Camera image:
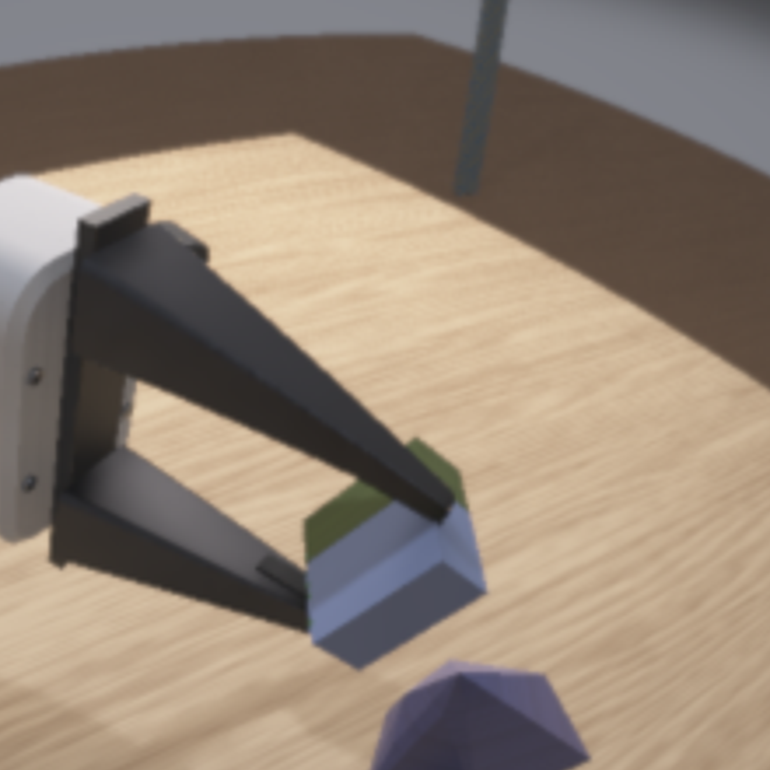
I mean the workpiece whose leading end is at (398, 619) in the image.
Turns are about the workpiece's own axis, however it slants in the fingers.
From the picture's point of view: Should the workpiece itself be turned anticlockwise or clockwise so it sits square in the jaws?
Anticlockwise

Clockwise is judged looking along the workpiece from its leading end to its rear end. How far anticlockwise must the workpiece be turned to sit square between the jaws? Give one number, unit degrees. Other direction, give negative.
+30.4

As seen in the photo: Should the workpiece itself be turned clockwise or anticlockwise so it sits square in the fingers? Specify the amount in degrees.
30.4 degrees anticlockwise

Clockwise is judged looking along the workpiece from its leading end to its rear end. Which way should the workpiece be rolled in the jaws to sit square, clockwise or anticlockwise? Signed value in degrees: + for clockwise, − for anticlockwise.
-30.4
